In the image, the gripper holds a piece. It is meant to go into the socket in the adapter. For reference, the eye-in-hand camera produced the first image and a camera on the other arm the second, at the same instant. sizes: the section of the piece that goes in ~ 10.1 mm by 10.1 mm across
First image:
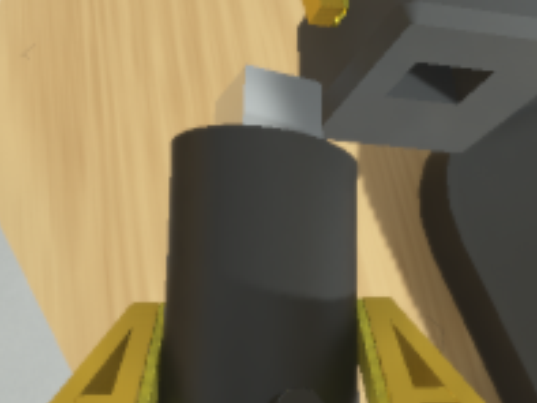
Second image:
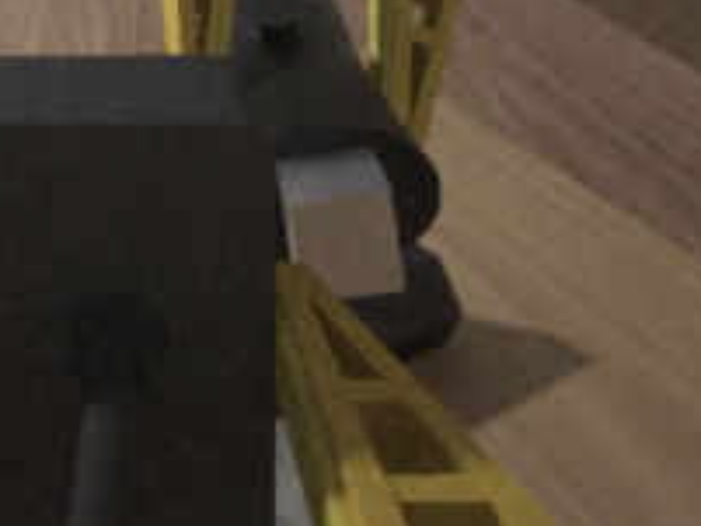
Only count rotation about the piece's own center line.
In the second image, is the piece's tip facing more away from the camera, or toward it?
Toward
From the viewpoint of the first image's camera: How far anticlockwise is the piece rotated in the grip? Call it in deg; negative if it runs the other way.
-23.5
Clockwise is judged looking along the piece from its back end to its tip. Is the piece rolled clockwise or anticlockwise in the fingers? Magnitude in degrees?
Clockwise, 23.5 degrees
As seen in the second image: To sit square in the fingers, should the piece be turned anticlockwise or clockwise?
Clockwise
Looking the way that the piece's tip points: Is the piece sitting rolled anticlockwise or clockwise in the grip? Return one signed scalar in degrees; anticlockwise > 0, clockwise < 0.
-23.5
